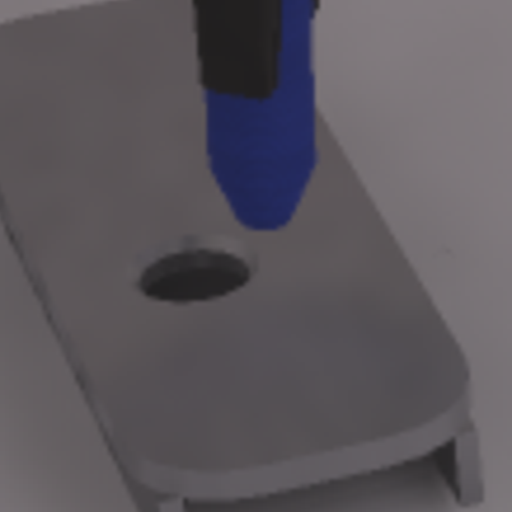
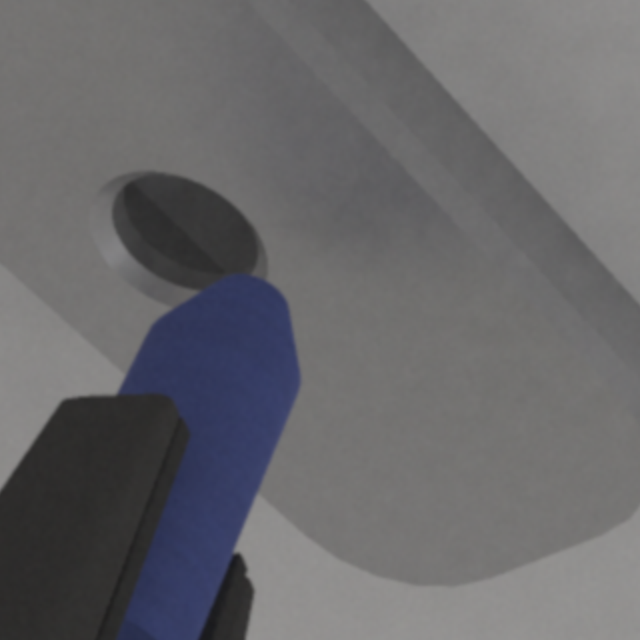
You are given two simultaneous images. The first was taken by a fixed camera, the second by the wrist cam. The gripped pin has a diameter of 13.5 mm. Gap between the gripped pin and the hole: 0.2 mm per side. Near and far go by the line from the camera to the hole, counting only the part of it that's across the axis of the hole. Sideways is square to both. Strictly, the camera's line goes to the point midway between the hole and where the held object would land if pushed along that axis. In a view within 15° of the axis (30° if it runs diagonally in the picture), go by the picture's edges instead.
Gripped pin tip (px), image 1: (264, 216)
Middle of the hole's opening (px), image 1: (192, 267)
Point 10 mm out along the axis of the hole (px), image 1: (183, 200)
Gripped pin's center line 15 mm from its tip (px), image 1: (260, 114)
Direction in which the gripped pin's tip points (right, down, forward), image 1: [-0.07, 0.83, 0.55]
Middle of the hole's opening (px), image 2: (178, 244)
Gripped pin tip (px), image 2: (250, 304)
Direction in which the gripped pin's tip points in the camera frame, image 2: [0.07, -0.67, 0.74]
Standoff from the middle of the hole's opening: 8 mm
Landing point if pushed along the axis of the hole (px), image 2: (282, 246)
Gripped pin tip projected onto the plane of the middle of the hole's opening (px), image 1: (271, 271)

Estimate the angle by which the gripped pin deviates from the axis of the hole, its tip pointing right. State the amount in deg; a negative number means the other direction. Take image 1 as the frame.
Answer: -4.1

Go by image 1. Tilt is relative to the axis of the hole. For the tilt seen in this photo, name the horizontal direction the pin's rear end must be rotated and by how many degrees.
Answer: Left, 4.1°

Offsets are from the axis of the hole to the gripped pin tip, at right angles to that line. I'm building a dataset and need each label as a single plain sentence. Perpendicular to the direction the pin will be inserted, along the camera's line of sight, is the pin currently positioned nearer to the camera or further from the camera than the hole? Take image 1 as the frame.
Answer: It is positioned nearer to the camera.

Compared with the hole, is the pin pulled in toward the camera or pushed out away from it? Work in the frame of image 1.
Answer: Pulled in

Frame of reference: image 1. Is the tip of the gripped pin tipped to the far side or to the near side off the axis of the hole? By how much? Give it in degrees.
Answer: Far side, 1.0°

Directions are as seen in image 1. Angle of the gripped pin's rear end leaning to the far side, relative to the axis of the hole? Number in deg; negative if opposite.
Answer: -1.0

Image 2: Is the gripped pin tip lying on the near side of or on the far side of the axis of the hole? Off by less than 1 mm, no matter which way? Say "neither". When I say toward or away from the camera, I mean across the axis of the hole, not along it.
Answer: Near side

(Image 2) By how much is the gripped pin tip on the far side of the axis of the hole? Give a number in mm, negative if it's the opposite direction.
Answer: -6
